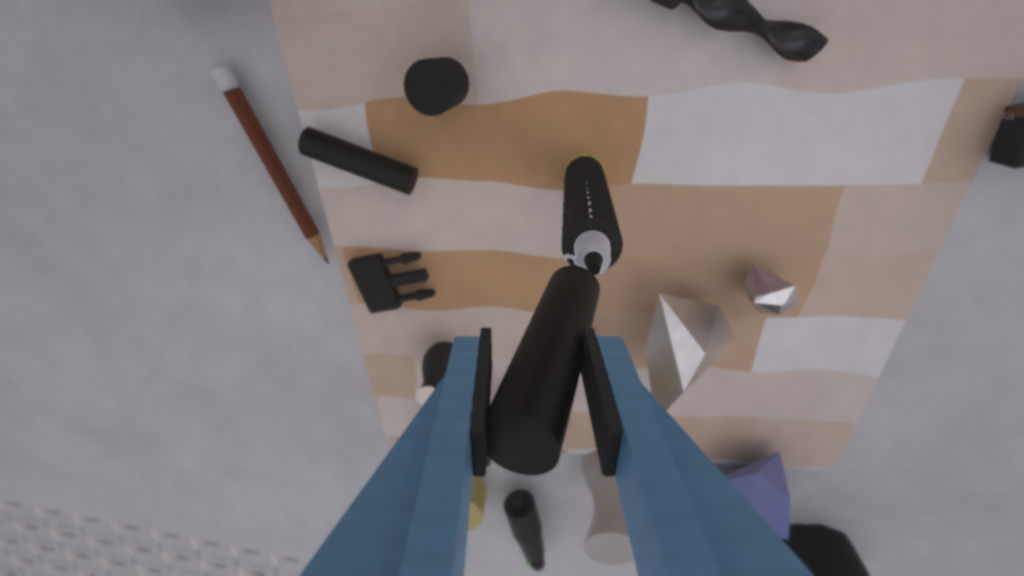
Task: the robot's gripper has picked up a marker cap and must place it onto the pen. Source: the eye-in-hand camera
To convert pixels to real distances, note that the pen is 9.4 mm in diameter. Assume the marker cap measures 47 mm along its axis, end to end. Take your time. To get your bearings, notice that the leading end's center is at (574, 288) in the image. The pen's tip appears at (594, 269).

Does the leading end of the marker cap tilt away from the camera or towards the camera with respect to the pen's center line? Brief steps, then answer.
Leading end at (574, 288)
30 mm back along its center line: (545, 369)
If it were straight, that would be at (575, 374)
The difference has a component of 3.8 px towards the camera
At about 4.56 px/mm, that's 3.8 / 4.56 = 0.8 mm
Its tail end leans asin(0.8 / 30) = 2° that way, so its leading end points away from the camera
Final answer: Away
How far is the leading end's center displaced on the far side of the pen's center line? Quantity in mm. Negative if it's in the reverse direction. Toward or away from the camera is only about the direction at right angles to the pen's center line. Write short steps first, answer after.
Leading end at (574, 288), pen at (594, 269)
Gap along the axis ≈ 4.9 mm
Pushed straight on, it lands at (573, 278)
Its miss has a component of 7.4 px away from the camera
Scale that way ≈ 3.72 px/mm
Offset = 7.4 / 3.72 = 2.0 mm
Final answer: 2.0
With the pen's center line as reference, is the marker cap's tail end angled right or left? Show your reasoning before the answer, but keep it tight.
Leading end at (574, 288)
30 mm back along its center line: (545, 369)
If it were straight, that would be at (575, 374)
The difference has a component of 30.0 px left
At about 5.84 px/mm, that's 30.0 / 5.84 = 5.1 mm
Its tail end leans asin(5.1 / 30) = 10° that way, so its leading end points right
Final answer: Left
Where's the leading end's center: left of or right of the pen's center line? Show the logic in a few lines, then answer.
Leading end at (574, 288), pen at (594, 269)
Gap along the axis ≈ 4.9 mm
Pushed straight on, it lands at (573, 278)
Its miss has a component of 21.0 px left
Scale that way ≈ 4.25 px/mm
Offset = 21.0 / 4.25 = 4.9 mm
Final answer: Left
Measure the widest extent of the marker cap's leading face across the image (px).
52 px
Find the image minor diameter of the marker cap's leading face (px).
45 px
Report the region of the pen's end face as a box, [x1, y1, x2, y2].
[588, 264, 600, 275]
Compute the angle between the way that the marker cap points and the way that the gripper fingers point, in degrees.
17°
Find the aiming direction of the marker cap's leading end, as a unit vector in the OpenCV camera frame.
[0.29, -0.47, 0.84]
